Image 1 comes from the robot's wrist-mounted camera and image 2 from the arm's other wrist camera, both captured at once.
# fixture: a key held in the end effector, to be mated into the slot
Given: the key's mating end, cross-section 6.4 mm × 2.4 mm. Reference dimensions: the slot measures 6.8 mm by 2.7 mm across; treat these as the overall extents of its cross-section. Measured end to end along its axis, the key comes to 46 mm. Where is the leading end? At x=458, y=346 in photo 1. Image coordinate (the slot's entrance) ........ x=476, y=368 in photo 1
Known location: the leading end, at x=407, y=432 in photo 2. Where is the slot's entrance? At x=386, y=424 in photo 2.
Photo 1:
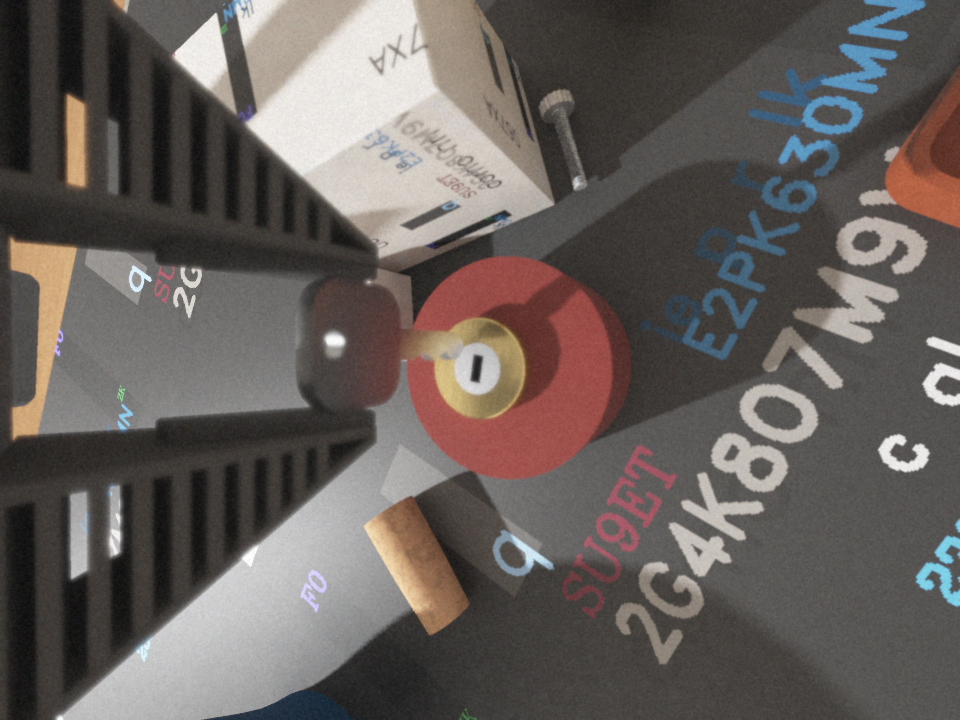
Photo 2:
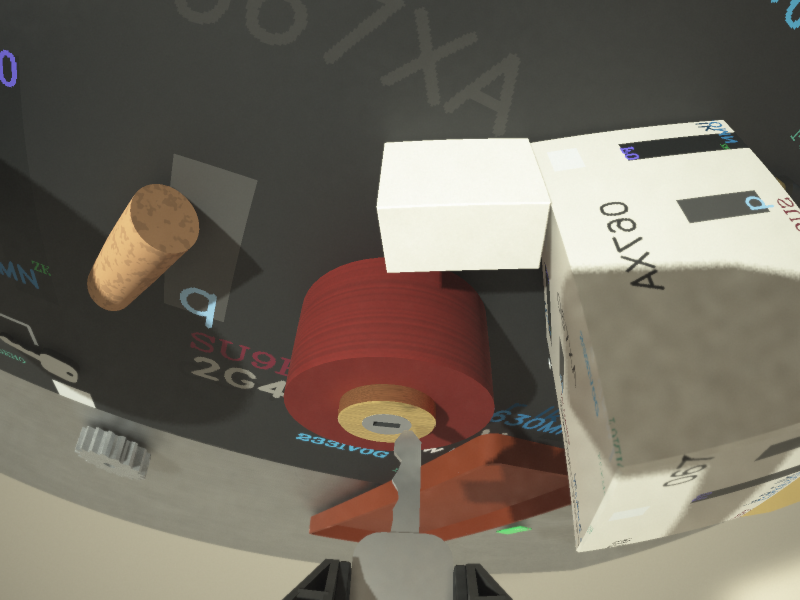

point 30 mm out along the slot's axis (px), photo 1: x=403, y=374
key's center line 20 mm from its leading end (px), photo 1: x=409, y=345
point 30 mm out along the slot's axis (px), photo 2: x=379, y=542
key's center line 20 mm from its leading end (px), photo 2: x=404, y=512
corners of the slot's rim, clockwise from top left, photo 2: x=373, y=421, x=400, y=423, x=399, y=428, x=372, y=425
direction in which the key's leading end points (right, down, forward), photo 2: [0.04, -0.76, 0.65]
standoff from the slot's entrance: 3.3 mm
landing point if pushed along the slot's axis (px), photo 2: x=408, y=419
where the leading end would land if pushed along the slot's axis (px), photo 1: x=465, y=346

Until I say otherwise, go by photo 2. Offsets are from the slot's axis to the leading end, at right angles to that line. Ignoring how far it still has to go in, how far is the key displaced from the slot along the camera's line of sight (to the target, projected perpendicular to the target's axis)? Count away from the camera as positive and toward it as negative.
-3.4 mm

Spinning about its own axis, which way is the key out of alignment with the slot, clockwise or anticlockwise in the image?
It's out anticlockwise.

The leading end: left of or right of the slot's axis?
right

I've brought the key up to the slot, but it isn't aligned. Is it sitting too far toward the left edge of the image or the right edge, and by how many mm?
The right edge, 5.3 mm

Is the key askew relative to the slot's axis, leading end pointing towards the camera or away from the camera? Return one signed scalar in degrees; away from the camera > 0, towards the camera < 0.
0

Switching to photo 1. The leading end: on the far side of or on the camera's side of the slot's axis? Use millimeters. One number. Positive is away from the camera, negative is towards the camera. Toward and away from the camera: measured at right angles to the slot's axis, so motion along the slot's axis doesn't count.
3.0
